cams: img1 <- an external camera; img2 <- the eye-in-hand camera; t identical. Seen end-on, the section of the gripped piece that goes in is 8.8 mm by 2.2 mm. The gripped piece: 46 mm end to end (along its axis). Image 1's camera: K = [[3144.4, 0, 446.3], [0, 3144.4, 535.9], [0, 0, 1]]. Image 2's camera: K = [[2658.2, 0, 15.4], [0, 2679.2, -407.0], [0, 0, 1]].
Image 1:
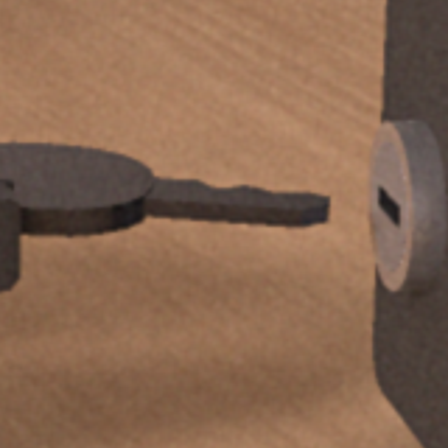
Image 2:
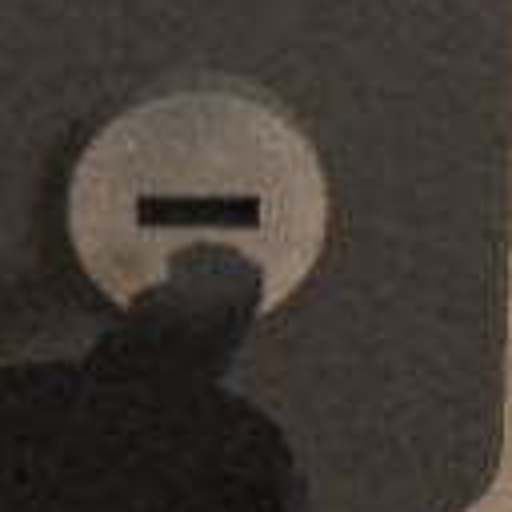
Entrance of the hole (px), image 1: (389, 206)
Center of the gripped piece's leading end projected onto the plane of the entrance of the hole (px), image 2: (209, 209)
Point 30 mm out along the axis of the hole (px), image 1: (131, 217)
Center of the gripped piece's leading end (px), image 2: (214, 255)
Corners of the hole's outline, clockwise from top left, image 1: (379, 183), (400, 207), (399, 230), (378, 205)
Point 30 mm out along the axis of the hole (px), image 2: (218, 430)
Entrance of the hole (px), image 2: (197, 211)
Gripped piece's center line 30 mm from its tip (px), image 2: (96, 467)
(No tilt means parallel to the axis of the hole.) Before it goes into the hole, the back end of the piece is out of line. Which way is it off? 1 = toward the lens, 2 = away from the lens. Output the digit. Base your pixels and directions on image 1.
2
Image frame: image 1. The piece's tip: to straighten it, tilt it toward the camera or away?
Away, by 16°.
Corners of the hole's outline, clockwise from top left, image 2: (135, 194), (260, 195), (259, 228), (135, 228)
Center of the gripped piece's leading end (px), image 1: (329, 209)
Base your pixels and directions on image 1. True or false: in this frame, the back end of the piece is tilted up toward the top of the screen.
True
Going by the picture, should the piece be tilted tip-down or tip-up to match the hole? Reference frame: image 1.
tip-up
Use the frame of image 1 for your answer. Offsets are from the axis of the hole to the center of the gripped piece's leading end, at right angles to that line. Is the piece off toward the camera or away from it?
toward
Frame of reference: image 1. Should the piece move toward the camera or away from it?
away
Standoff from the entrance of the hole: 0.73 cm
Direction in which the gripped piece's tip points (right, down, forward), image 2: [0.31, -0.20, 0.93]
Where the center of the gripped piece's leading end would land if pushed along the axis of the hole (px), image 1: (391, 207)
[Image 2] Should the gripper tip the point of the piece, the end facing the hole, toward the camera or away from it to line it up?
Toward the camera
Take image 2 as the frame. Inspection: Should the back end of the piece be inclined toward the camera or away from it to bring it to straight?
The back end should be inclined 3° away from the camera.
